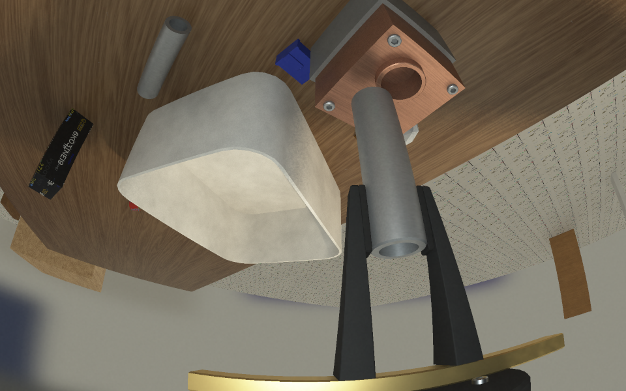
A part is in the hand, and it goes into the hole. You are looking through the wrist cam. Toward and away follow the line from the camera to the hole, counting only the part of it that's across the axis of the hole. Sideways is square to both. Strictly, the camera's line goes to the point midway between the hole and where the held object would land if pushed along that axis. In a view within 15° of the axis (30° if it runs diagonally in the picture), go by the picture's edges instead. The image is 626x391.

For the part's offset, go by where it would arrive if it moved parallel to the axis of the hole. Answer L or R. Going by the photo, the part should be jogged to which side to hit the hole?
R
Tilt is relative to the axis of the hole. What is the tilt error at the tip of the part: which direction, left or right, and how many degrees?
Left, 2.0°
